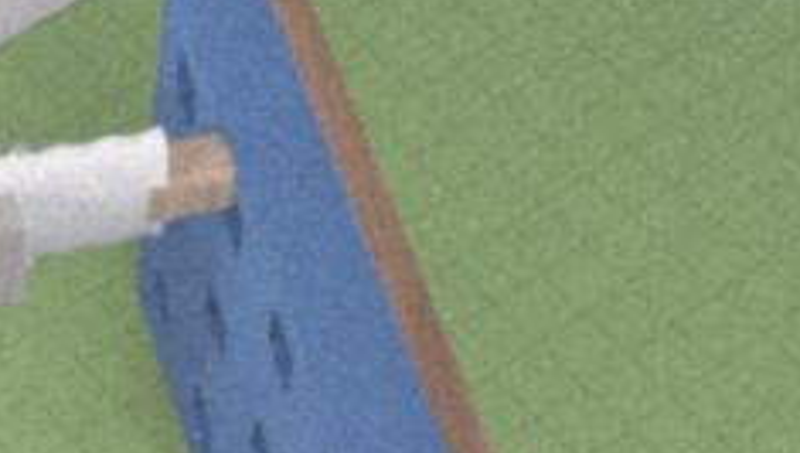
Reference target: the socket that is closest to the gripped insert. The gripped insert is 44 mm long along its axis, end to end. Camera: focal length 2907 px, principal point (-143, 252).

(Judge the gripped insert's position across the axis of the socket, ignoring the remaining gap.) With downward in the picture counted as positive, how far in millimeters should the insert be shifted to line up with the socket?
+7.1 mm

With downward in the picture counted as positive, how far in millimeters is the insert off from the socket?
-7.1 mm

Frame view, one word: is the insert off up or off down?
up
